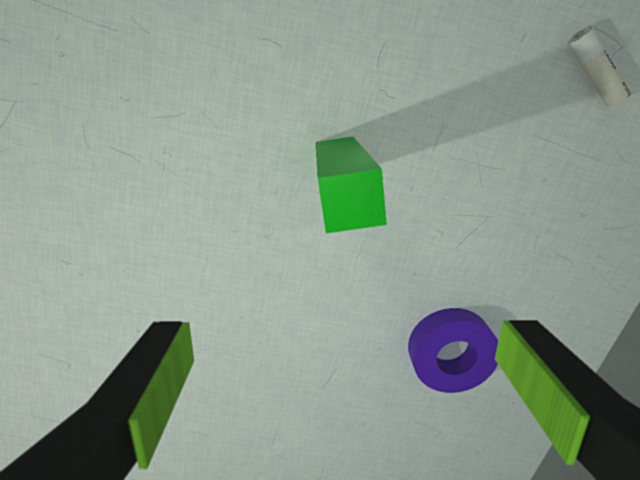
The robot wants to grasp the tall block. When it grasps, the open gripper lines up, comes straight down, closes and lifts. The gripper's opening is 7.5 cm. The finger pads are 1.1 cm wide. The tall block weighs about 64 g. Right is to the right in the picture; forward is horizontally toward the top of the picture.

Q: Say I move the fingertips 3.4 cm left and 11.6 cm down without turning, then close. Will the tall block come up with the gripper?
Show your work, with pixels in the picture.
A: Open fingertips: (190, 208) and (334, 208)
Their height above the table: 7.3 cm
Way in: a finger hits the tall block at (343, 230).
Answer: No.

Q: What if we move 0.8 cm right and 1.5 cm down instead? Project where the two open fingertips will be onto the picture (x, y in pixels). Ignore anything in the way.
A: (236, 308) and (501, 307)

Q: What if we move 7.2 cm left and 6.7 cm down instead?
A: (58, 242) and (246, 243)

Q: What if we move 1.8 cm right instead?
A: (267, 340) and (570, 339)

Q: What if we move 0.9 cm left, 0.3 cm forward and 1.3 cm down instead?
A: (171, 305) and (446, 304)
